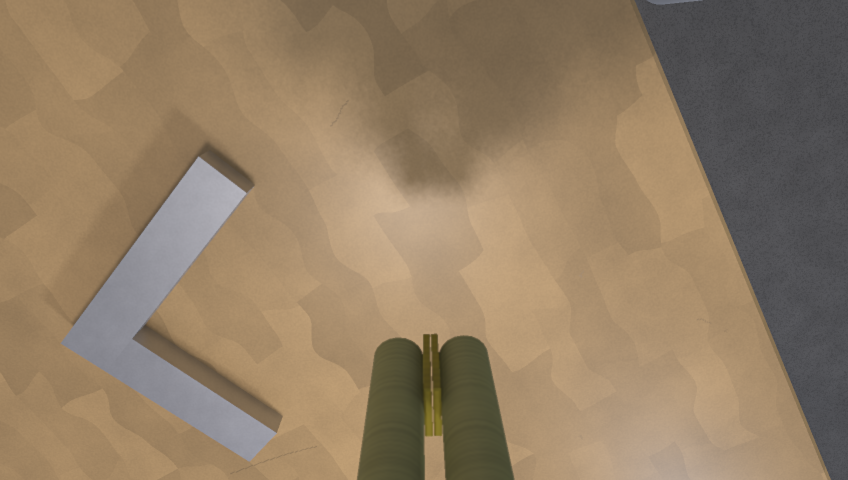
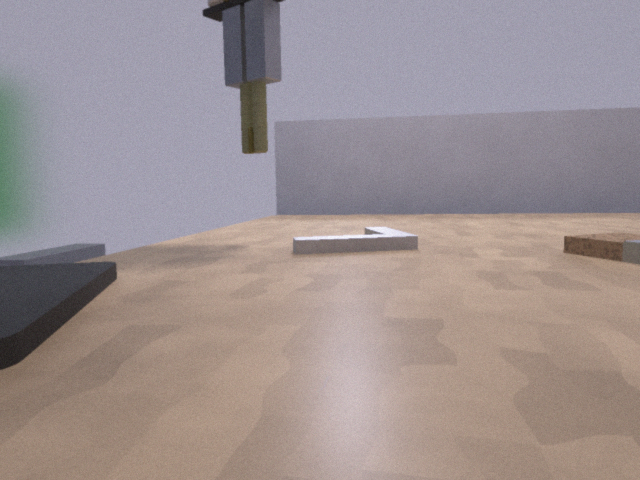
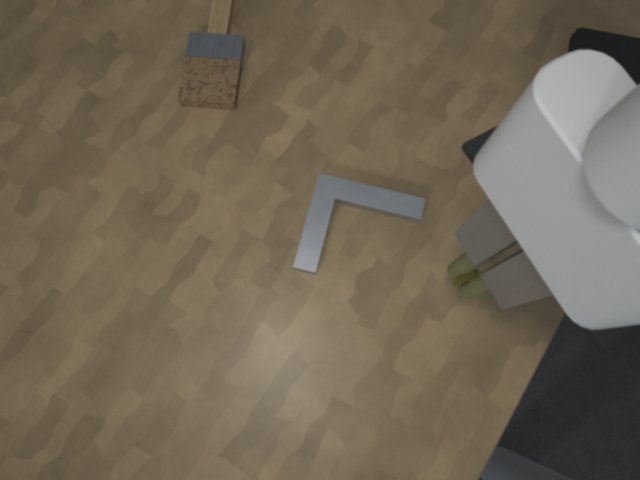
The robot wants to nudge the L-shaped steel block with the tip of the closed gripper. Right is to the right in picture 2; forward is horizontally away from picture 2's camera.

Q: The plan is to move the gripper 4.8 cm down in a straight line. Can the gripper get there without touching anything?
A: Yes
